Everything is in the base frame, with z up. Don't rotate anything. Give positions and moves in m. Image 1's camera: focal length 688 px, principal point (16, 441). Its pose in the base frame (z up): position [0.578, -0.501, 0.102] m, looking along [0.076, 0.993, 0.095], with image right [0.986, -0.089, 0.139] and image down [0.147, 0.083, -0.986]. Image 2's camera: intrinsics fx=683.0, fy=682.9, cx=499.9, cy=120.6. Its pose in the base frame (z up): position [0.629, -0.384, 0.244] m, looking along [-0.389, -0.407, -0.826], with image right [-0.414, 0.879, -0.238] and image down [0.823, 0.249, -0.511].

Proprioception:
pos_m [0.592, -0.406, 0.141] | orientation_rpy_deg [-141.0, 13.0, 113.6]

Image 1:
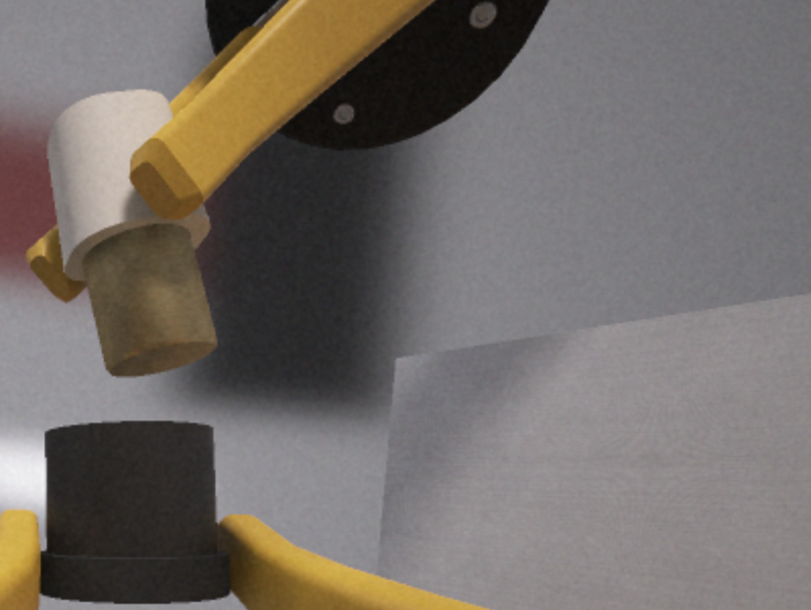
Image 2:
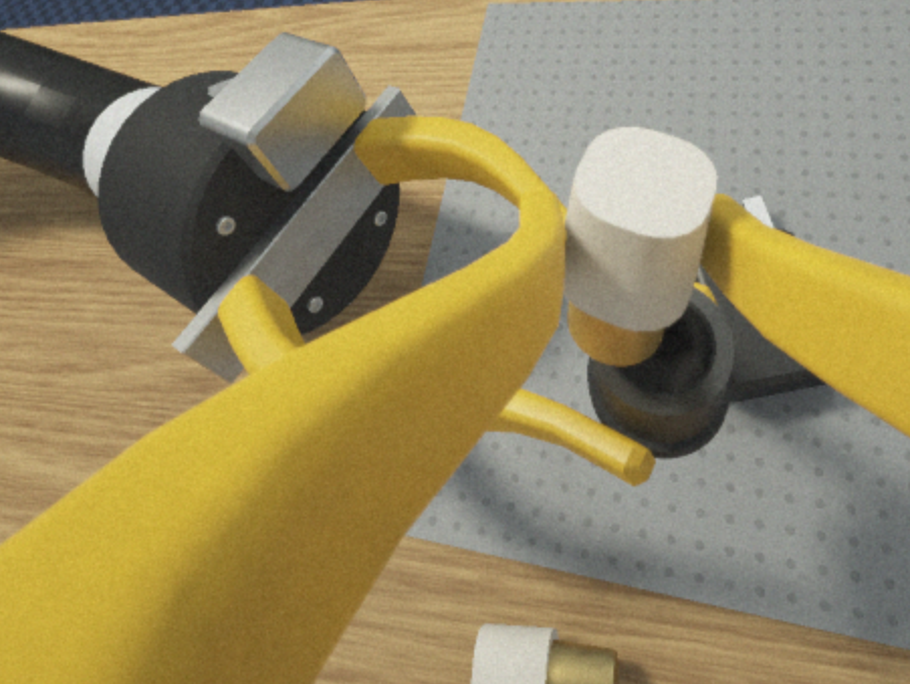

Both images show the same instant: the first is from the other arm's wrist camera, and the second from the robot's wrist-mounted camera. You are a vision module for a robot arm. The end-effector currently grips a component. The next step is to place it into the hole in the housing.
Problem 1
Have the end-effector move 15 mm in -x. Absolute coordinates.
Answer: [0.577, -0.406, 0.141]
